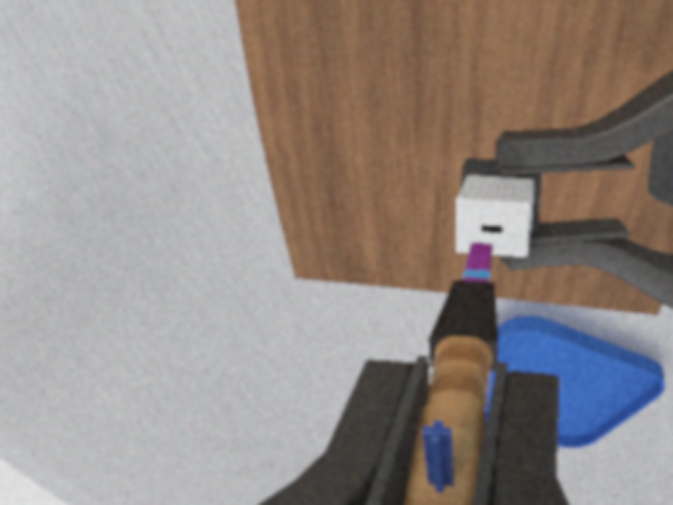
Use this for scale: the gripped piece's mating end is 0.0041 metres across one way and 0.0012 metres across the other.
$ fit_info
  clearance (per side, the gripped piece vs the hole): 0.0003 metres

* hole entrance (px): [491, 229]
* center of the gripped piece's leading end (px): [481, 245]
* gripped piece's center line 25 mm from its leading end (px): [467, 332]
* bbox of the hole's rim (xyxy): [480, 224, 503, 233]
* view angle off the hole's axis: 24°
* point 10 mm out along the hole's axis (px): [485, 250]
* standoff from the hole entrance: 15.6 mm
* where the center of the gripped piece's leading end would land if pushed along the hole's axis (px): [491, 212]
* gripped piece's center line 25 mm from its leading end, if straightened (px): [459, 318]
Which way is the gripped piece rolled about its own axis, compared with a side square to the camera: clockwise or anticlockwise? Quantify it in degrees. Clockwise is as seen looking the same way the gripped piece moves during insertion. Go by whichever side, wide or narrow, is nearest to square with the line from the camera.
8° anticlockwise
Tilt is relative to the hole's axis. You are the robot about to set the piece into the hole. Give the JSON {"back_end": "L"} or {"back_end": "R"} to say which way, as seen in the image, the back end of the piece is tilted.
{"back_end": "R"}
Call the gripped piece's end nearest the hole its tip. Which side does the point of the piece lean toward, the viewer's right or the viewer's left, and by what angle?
The viewer's left, 4°
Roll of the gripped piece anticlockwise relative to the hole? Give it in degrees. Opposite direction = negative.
0
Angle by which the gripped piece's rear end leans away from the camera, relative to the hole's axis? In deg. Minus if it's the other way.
4
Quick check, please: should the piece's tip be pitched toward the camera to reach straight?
No
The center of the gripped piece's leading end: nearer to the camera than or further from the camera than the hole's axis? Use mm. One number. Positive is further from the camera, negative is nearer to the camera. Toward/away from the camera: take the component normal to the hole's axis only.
-3.4
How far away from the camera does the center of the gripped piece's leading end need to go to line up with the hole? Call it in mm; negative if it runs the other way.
3.4
